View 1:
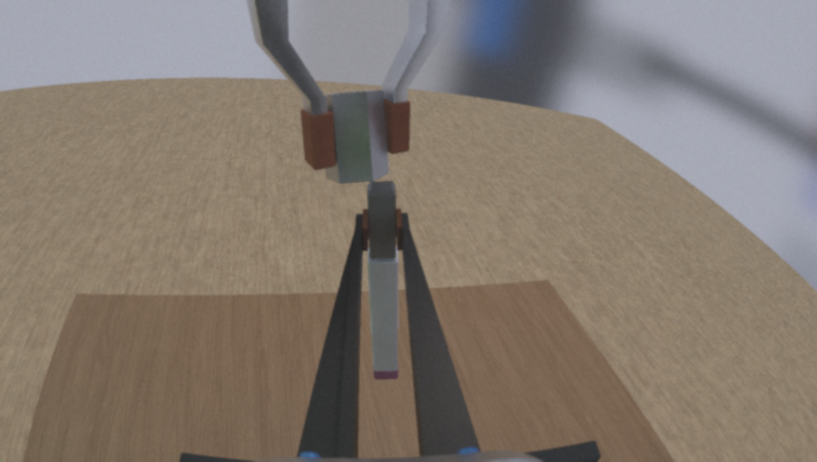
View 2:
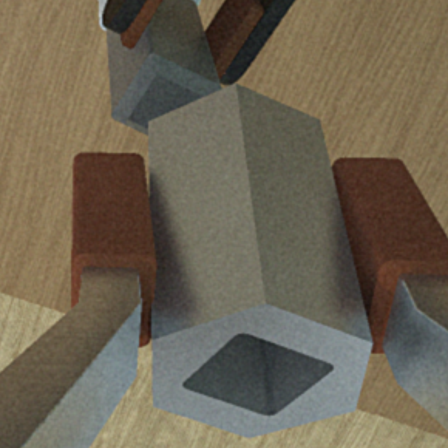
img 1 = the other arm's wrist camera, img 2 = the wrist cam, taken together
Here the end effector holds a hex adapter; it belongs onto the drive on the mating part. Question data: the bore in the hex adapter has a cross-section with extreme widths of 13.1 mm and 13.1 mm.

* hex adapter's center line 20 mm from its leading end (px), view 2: (243, 260)
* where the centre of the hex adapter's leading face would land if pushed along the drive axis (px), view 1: (357, 185)
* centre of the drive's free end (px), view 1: (381, 185)
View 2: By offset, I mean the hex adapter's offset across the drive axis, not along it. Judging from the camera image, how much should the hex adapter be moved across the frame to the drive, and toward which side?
7.6 mm toward the left
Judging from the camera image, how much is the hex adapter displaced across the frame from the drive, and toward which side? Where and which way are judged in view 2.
7.6 mm toward the right
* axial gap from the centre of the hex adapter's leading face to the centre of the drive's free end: 4.4 mm
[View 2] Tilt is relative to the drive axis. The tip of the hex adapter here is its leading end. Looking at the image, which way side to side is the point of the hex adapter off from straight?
Right
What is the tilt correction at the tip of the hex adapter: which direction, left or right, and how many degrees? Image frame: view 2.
Left, 6°
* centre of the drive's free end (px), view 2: (167, 109)
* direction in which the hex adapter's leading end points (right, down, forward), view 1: [0.05, 0.94, 0.35]
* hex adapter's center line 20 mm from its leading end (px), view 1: (353, 131)
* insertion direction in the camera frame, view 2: [0.03, -0.47, 0.88]
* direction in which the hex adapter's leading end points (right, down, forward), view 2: [0.07, -0.65, 0.76]
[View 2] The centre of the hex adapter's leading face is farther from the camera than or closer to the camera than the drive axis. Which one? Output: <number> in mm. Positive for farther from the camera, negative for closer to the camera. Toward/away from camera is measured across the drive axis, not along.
7.3
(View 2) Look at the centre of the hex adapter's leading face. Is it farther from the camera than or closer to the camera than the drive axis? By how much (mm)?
7.3 mm farther
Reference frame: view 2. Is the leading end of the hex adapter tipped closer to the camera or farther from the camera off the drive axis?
closer
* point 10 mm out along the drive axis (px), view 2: (173, 143)
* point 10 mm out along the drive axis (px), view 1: (381, 164)
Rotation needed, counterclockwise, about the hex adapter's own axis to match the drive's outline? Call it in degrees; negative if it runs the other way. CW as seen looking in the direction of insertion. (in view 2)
-1
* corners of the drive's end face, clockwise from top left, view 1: (369, 180), (392, 180), (393, 190), (369, 190)
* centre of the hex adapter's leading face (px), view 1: (357, 176)
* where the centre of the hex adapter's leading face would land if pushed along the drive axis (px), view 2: (226, 138)
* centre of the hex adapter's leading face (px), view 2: (230, 154)
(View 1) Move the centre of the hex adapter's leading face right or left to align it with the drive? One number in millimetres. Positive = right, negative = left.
10.5
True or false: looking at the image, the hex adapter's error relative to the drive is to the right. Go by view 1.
False
